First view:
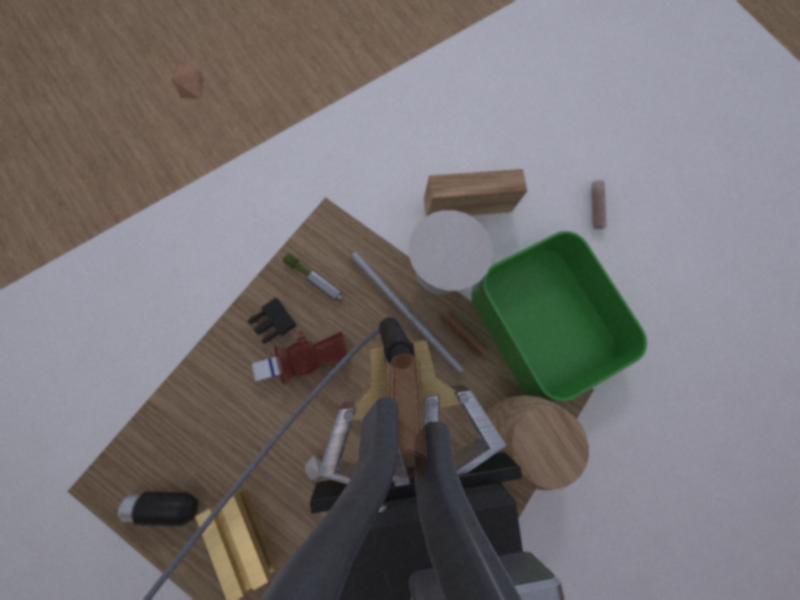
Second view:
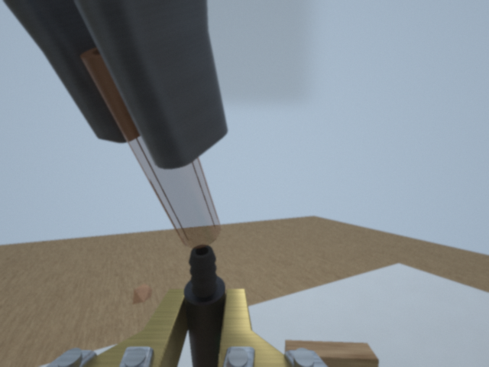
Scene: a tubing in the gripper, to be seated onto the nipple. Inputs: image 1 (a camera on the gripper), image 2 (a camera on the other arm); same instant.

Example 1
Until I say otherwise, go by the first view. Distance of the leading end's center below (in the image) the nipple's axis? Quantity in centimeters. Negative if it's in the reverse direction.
-0.01
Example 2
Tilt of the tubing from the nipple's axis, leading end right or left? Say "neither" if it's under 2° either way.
right
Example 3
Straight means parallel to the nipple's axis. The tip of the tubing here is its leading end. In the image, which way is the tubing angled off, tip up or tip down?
Tip up
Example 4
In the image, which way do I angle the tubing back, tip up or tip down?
Tip down
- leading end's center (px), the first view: [405, 365]
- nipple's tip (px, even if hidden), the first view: [403, 361]
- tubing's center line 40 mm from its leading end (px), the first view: [406, 441]
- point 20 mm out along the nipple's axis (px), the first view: [408, 373]
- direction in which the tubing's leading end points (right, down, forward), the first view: [0.00, -0.46, 0.89]
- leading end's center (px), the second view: [200, 230]
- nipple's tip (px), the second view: [201, 251]
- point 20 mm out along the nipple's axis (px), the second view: [197, 191]
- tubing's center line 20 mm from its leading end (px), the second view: [179, 181]
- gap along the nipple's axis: 0.72 cm
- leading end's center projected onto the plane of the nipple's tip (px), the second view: [202, 250]
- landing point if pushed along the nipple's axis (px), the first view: [403, 361]
